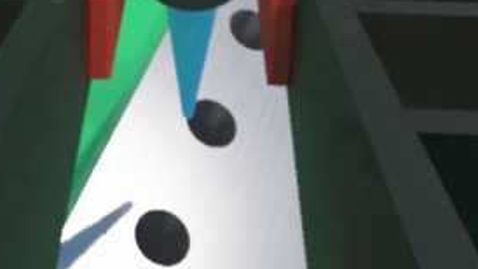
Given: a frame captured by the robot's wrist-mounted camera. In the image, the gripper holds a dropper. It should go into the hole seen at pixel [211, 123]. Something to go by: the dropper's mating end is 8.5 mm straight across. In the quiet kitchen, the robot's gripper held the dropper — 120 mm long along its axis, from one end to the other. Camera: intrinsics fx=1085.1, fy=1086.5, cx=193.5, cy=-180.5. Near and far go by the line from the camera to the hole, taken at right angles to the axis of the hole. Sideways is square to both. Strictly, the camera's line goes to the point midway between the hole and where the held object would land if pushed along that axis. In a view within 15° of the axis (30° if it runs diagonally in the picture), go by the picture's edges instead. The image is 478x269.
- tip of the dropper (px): (187, 113)
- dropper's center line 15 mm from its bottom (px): (189, 65)
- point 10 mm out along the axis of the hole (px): (233, 91)
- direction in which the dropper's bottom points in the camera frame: [-0.02, 0.66, 0.75]
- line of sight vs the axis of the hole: 39.0 deg
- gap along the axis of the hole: 16 mm
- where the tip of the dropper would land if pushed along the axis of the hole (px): (153, 164)
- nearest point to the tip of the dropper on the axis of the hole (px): (247, 72)
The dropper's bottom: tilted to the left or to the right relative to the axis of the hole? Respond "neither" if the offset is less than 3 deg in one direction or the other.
right
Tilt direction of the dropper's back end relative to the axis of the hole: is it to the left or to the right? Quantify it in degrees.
13.7 deg left
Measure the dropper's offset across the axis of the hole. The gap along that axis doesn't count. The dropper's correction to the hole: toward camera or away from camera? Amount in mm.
Away from camera, 14 mm.
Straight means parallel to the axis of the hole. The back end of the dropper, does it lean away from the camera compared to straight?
No
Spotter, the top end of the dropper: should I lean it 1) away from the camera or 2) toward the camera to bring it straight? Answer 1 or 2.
1
